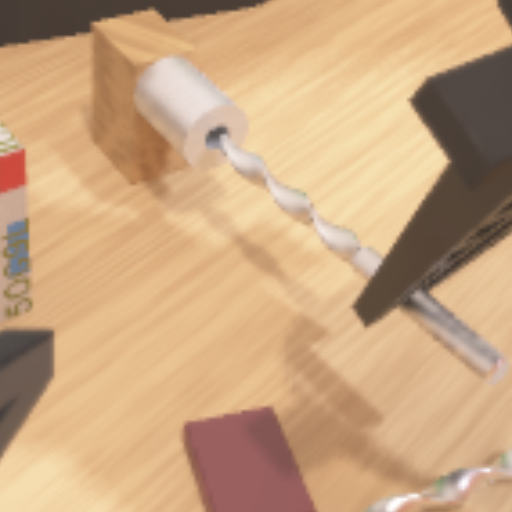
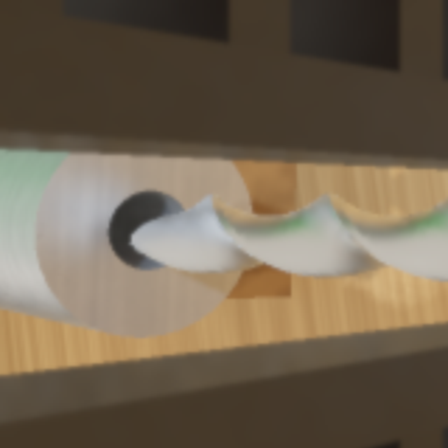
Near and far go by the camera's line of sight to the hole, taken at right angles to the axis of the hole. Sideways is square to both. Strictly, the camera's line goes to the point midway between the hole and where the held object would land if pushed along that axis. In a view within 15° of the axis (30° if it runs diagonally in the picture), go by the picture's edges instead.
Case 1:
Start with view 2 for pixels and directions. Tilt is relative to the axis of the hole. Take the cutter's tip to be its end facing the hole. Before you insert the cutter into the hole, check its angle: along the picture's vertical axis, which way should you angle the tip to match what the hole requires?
Up
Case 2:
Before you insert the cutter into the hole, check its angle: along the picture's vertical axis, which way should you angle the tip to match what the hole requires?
Up
